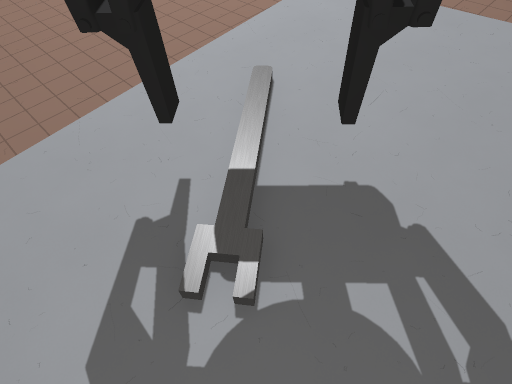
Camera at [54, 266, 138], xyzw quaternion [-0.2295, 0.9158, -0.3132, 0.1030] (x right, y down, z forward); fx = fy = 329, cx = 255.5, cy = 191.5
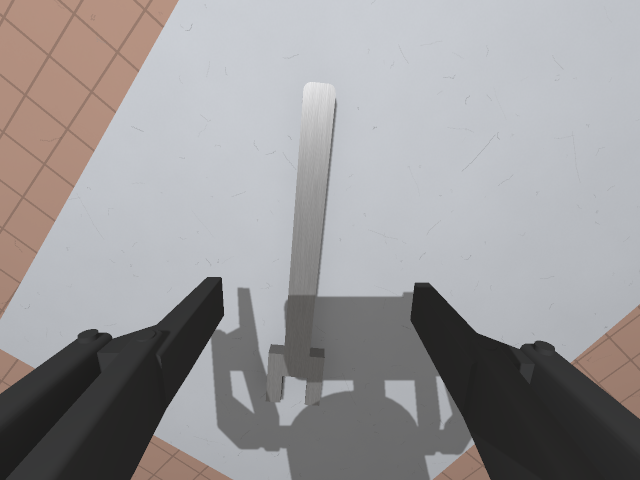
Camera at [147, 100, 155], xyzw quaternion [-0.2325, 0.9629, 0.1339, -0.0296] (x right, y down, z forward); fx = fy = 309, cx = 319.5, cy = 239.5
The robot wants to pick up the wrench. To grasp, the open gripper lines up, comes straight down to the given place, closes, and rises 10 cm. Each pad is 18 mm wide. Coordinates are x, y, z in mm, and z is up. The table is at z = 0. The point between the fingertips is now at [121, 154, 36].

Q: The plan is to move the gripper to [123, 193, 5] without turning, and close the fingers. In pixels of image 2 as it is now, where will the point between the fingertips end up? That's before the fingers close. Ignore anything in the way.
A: [283, 328]

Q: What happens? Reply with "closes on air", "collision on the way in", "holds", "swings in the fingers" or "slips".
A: holds
